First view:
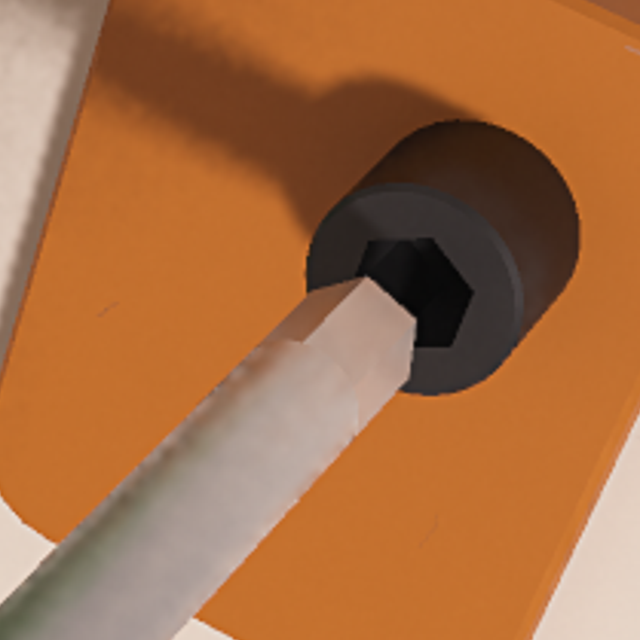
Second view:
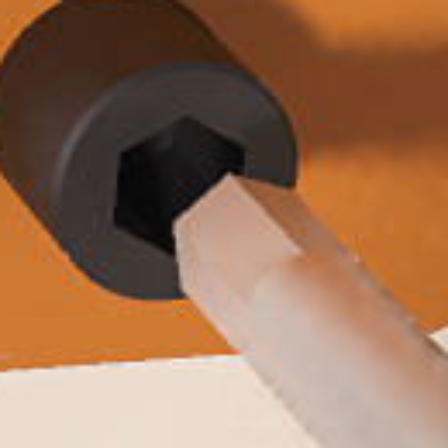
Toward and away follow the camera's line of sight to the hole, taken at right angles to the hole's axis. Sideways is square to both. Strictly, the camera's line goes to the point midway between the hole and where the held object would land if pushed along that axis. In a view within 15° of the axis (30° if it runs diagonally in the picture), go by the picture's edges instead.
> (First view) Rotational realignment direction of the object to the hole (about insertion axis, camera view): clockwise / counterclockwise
clockwise

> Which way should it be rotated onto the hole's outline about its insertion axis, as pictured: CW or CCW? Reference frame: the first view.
CW

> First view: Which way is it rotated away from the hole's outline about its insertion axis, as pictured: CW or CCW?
CCW
